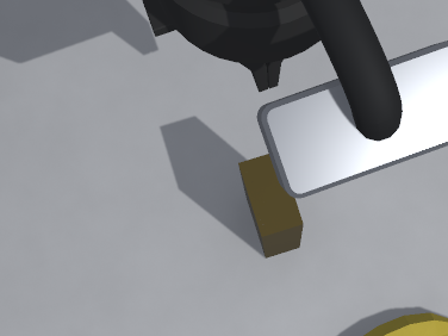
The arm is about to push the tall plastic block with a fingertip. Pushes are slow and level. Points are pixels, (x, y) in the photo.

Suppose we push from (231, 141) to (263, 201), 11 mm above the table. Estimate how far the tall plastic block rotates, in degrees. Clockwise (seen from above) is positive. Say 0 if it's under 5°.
0

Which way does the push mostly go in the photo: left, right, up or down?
down
